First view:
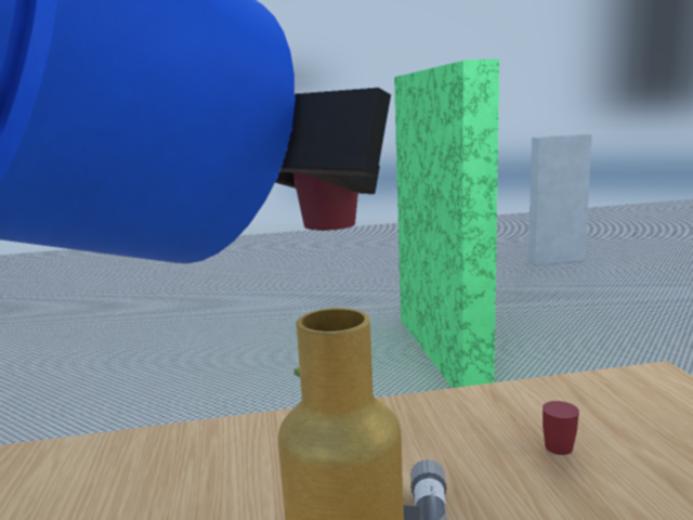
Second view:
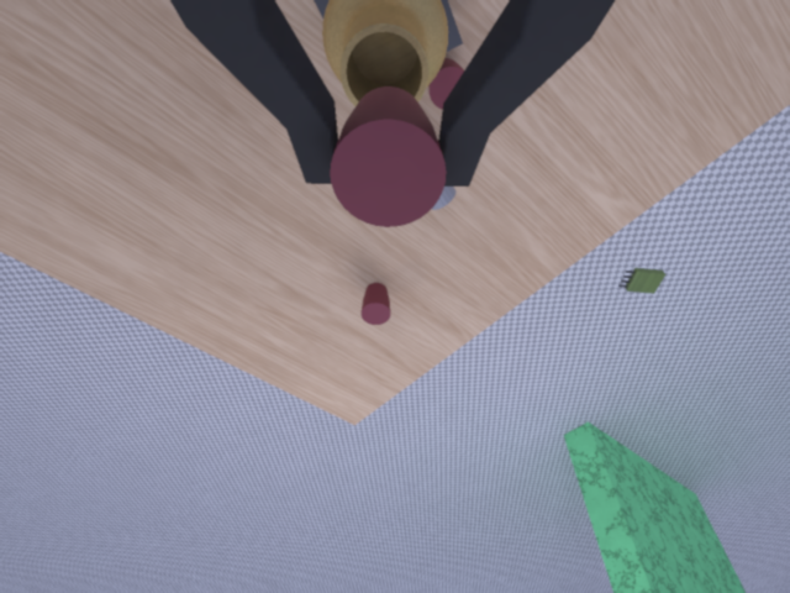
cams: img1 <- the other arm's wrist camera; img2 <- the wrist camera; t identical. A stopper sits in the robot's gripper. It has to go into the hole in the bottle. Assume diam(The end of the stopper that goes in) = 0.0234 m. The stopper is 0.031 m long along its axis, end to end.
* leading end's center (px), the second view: (388, 124)
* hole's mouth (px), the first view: (333, 319)
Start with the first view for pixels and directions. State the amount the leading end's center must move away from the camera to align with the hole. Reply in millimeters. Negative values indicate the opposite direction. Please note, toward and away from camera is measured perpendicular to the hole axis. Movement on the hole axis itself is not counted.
-3
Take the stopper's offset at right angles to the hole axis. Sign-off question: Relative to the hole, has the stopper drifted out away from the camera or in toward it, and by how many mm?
Out away from the camera, 3 mm
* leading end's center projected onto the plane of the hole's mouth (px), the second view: (388, 83)
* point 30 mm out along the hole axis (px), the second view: (383, 106)
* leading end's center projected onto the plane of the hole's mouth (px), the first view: (334, 317)
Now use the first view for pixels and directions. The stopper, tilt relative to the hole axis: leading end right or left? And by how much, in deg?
0°
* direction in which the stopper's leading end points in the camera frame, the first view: [0.05, 0.97, 0.25]
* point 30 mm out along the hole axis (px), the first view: (328, 242)
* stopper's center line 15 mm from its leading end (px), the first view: (327, 184)
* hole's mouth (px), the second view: (384, 74)
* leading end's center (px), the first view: (329, 225)
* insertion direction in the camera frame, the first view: [0.05, 0.97, 0.25]
